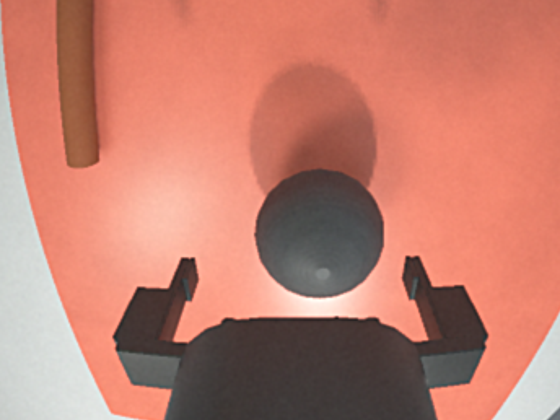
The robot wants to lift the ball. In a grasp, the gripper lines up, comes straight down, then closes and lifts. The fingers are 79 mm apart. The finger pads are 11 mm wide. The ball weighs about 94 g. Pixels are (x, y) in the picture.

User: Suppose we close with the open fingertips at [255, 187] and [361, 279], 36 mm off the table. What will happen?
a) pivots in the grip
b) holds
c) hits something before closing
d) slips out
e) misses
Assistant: b
